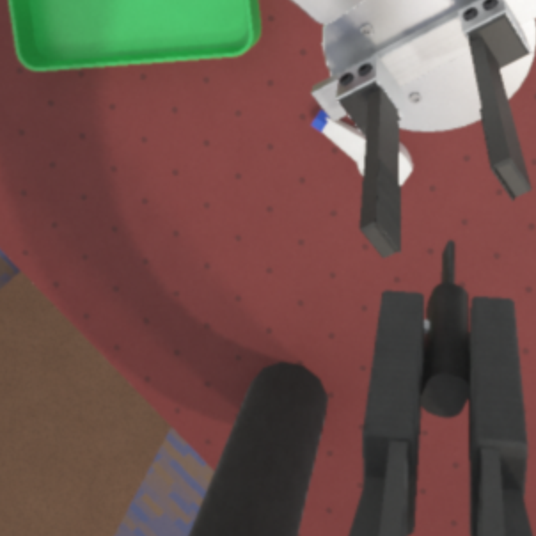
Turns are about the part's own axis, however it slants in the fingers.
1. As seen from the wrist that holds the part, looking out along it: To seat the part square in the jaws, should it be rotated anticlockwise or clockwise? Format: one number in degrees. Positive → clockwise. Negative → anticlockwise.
-18
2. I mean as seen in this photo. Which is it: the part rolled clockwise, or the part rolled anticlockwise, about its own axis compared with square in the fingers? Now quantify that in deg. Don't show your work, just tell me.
18° clockwise
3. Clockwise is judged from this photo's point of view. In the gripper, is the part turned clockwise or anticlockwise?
clockwise
